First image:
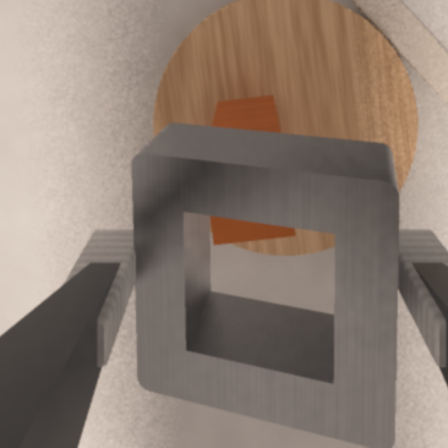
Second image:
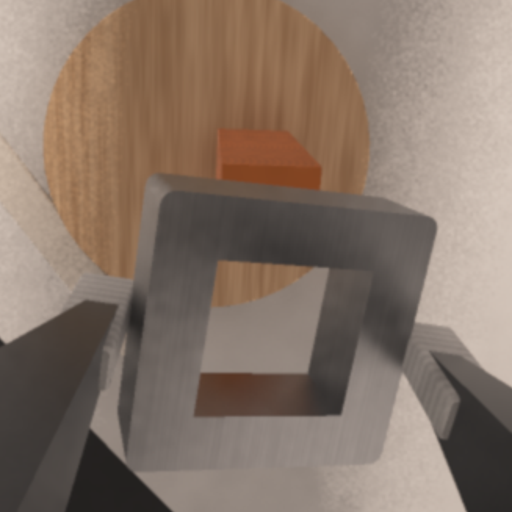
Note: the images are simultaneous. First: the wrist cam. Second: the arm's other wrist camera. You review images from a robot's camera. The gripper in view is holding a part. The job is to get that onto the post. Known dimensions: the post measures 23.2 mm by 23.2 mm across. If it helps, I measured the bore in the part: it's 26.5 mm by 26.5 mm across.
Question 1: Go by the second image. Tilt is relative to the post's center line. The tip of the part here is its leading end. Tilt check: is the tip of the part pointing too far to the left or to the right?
left
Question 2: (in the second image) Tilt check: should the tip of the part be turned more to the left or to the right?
right
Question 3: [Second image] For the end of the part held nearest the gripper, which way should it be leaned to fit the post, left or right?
left
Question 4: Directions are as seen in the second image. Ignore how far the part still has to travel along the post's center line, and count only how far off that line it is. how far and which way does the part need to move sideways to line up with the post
7.6 mm right
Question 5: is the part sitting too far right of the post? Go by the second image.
no
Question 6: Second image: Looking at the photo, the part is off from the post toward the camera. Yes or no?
No
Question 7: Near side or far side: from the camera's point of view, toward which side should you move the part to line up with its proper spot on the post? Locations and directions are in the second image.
Near side
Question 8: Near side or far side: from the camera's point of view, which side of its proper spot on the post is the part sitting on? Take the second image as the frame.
Far side
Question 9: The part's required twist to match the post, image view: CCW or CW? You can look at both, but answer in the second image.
CCW
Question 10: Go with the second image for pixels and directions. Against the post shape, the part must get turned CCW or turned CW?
CCW
